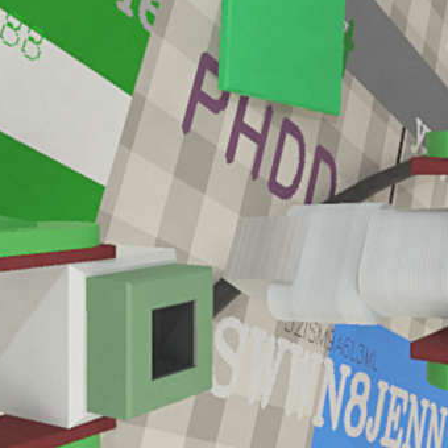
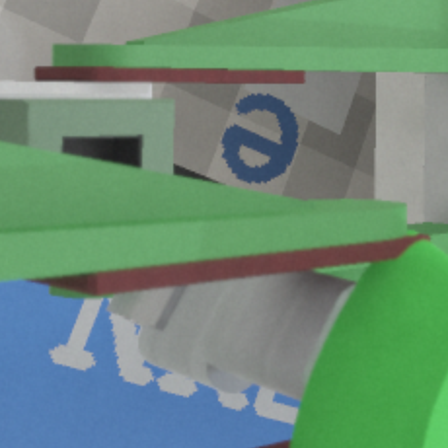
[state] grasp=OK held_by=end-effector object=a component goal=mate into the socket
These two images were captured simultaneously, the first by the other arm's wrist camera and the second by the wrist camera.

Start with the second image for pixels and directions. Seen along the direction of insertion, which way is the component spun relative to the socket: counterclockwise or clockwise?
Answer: It's spun clockwise.
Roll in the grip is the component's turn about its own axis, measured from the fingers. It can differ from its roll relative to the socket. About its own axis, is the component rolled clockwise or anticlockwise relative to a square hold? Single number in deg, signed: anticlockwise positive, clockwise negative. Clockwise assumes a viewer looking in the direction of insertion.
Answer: -30
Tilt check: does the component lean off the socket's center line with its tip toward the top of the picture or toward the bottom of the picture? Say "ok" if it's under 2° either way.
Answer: Up
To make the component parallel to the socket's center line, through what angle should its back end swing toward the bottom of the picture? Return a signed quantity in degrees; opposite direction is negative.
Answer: -3
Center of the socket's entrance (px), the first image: (174,339)
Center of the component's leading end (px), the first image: (247,261)
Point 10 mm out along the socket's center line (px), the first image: (249,349)
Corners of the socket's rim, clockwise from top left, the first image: (152,311), (195,301), (195,365), (152,378)
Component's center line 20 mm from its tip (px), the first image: (423,262)
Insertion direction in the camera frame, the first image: [-0.85, 0.00, 0.52]
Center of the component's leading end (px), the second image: (156,288)
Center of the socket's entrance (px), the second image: (102,177)
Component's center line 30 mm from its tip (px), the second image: (369,354)
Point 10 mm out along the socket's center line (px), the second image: (159,183)
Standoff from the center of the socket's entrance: 10 mm
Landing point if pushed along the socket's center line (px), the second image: (100,277)
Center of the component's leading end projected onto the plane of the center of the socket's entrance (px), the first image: (175,255)
